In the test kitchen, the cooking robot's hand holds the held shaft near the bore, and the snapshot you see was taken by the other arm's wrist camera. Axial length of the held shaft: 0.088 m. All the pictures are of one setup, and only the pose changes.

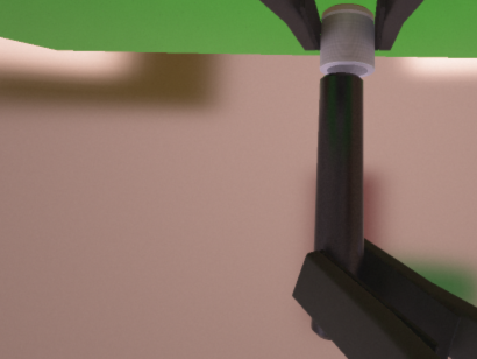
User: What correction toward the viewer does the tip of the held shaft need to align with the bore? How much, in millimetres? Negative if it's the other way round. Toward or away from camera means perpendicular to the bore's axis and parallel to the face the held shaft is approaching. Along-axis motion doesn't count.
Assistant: -11.7
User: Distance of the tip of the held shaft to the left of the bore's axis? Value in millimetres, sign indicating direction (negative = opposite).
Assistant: 2.4
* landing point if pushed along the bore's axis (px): (341, 62)

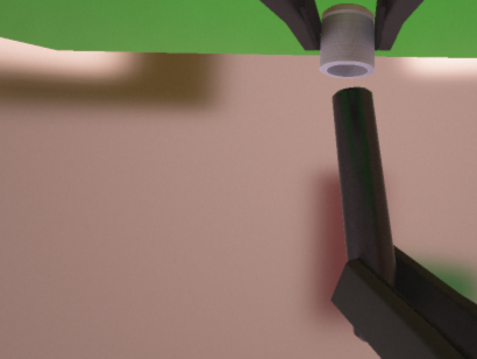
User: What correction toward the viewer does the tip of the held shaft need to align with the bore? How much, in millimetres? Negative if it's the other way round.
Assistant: -1.3
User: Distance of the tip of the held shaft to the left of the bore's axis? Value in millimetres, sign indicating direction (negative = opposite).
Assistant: -2.1
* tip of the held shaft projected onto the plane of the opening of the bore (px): (352, 70)

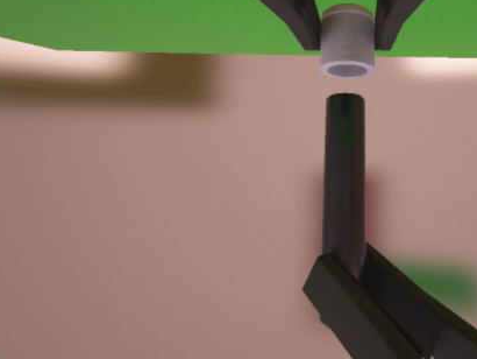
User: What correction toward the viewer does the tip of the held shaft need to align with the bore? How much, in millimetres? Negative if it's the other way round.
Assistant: 4.9
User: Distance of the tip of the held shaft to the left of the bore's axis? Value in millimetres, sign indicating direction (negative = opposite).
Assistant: 0.7
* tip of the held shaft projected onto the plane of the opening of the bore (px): (345, 74)
